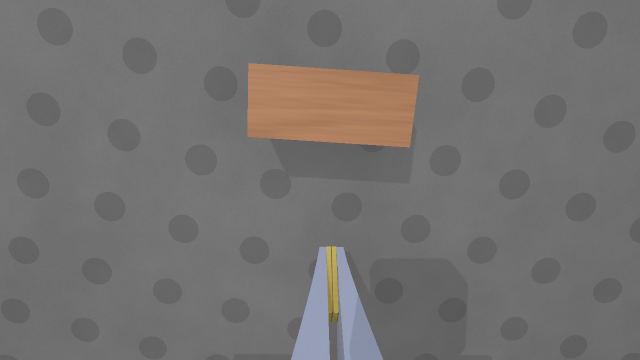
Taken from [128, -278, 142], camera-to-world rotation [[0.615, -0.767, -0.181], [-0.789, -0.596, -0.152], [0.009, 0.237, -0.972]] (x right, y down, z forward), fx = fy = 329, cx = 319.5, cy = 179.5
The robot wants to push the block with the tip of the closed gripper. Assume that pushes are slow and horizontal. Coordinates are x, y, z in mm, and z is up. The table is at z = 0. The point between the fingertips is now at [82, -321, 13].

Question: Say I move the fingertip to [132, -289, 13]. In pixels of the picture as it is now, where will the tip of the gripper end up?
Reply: [347, 109]

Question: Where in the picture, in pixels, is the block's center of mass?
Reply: [329, 105]

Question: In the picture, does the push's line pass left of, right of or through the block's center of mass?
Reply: Right of it

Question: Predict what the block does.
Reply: It slides, and turns counterclockwise by about 20° (seen from above).
